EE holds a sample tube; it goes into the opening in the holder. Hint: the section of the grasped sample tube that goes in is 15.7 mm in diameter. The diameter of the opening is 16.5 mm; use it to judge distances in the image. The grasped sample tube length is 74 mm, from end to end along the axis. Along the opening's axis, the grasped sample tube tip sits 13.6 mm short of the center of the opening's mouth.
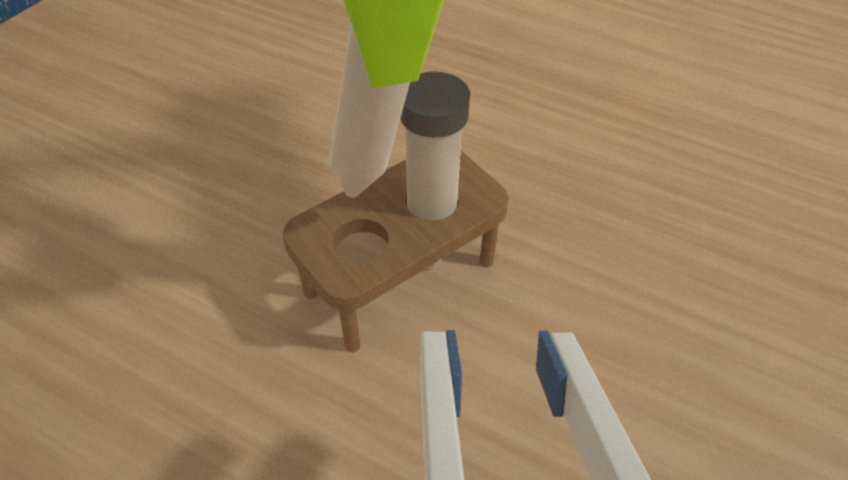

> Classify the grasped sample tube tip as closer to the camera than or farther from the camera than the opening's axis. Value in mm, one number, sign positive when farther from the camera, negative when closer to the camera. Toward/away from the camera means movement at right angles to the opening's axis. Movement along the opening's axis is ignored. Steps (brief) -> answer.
Leading end at [351, 192], opening at [360, 239]
Gap along the axis ≈ 13.6 mm
Pushed straight in, it lands at [355, 223]
Its miss has a component of 17.1 px farther from the camera
Scale that way ≈ 2.54 px/mm
Offset = 17.1 / 2.54 = 6.7 mm
Answer: 6.7

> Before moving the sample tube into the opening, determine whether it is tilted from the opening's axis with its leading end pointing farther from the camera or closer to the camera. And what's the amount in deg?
farther, 5 deg

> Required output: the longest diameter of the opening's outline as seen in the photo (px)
56 px

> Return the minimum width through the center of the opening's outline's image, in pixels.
43 px

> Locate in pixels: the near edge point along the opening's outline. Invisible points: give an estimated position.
[363, 261]

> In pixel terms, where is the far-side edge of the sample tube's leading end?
[351, 186]

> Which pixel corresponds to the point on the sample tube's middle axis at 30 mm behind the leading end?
[367, 116]

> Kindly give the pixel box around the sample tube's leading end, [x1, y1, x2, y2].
[344, 186, 358, 197]

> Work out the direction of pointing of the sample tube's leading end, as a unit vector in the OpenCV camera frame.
[-0.23, 0.58, 0.78]

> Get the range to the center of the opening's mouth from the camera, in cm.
19.4 cm

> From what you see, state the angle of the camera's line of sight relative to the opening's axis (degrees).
40 deg

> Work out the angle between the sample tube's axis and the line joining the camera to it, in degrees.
40 deg
